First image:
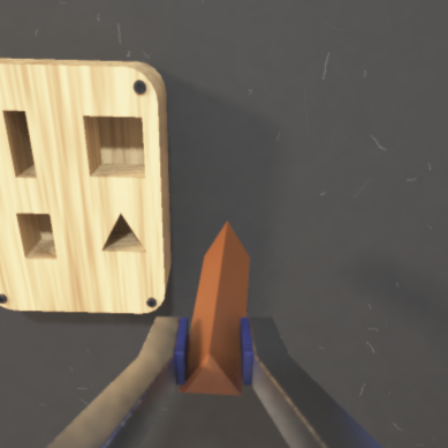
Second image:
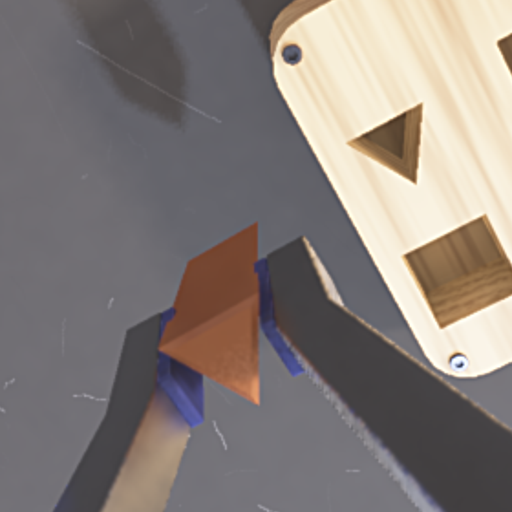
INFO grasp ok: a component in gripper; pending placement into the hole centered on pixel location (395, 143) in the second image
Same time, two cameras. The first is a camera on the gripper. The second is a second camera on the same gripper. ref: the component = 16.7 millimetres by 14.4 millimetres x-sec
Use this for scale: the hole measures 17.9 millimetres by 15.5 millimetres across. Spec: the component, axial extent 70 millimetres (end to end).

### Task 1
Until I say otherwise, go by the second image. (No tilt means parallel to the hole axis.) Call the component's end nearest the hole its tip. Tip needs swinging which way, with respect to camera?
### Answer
Toward the camera.
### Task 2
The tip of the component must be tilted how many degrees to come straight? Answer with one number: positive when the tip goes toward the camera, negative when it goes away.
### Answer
+10°
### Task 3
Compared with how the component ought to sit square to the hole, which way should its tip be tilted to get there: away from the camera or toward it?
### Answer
Toward it
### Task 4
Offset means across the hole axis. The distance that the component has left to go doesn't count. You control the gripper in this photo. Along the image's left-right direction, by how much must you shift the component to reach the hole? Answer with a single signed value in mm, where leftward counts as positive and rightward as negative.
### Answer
-37.5 mm
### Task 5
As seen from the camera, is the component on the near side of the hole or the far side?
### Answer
far
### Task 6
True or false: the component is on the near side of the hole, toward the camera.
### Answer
False
